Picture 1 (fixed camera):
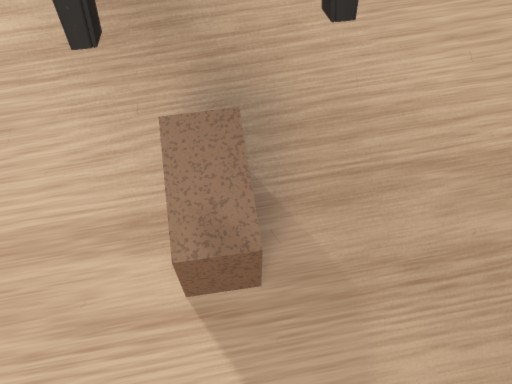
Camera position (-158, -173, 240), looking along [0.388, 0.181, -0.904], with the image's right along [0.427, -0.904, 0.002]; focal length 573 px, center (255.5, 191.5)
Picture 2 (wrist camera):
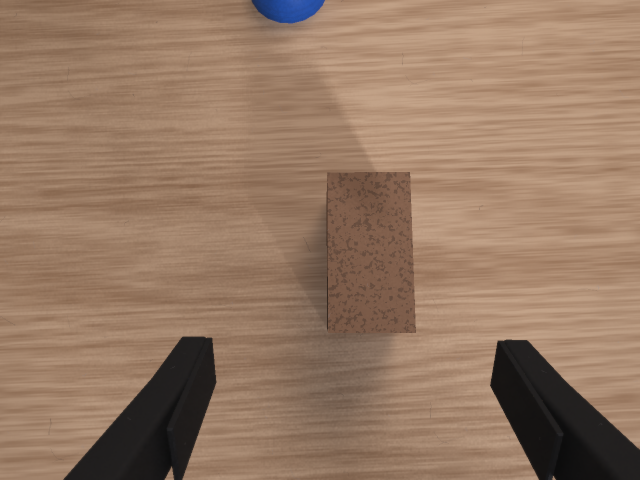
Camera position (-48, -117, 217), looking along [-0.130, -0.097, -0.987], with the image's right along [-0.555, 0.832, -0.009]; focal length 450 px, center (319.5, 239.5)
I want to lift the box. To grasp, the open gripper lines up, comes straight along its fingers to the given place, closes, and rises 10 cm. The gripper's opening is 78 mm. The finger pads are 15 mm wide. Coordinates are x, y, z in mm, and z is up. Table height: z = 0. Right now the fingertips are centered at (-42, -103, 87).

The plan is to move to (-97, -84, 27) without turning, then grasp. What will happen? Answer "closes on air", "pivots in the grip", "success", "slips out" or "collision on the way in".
collision on the way in
